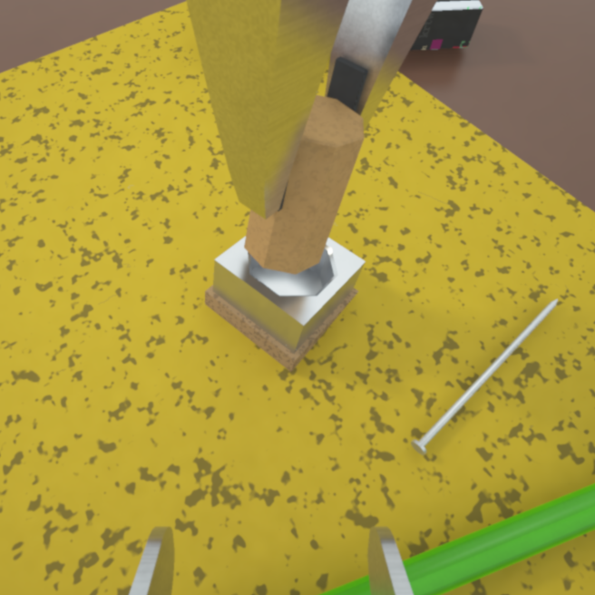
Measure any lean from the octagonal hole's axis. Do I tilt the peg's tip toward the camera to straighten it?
No.
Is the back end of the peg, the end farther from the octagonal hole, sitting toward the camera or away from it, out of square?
Away from it
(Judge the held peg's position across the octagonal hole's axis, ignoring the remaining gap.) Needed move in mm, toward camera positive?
-2.1 mm
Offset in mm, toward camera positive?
2.1 mm
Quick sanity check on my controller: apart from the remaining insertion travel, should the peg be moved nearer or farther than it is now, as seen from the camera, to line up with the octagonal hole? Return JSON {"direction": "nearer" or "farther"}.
{"direction": "farther"}
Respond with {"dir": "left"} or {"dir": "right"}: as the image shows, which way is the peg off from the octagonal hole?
{"dir": "left"}
